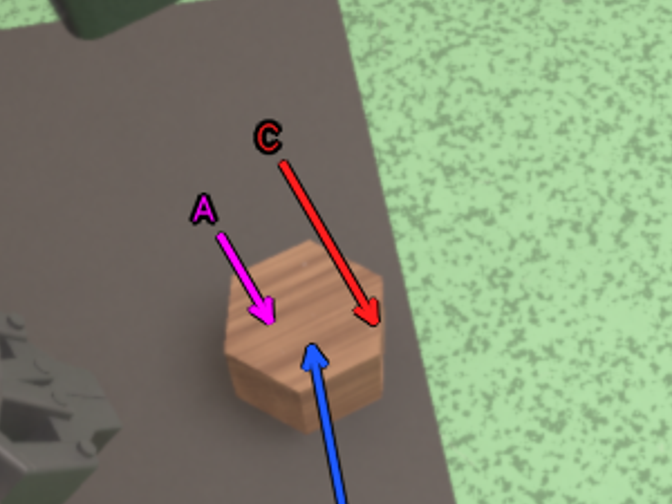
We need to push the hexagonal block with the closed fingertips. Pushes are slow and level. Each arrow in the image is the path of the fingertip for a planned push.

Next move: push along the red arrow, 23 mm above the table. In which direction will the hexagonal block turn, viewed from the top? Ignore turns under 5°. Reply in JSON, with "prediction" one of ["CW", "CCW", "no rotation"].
{"prediction": "CW"}
